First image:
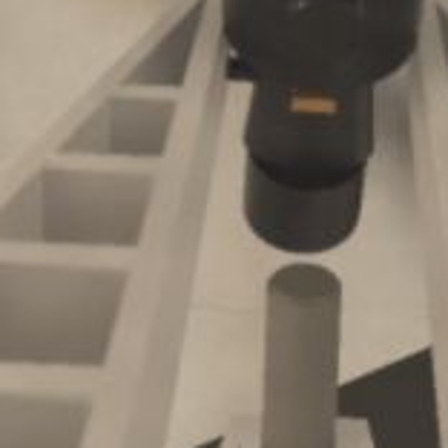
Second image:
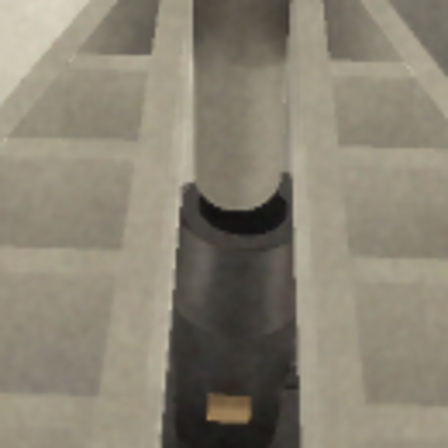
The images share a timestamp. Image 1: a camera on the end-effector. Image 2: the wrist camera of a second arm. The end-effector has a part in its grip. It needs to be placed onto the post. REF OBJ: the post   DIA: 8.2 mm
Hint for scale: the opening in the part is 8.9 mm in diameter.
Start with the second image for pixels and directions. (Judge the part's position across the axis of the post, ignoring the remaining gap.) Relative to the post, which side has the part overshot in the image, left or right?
Right

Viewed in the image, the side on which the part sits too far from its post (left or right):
Right

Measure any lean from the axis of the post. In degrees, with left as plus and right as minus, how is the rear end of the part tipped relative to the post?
+3°

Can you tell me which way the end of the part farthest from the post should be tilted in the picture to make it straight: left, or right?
Right

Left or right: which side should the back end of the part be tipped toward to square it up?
Right

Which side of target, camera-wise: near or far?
Far.

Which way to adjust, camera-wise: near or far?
Near.

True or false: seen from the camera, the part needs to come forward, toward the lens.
True

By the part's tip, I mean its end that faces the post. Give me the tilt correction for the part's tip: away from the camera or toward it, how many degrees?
Toward the camera, 22°

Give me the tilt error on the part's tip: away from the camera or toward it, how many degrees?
Away from the camera, 22°

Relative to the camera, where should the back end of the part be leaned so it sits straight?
Away from the camera
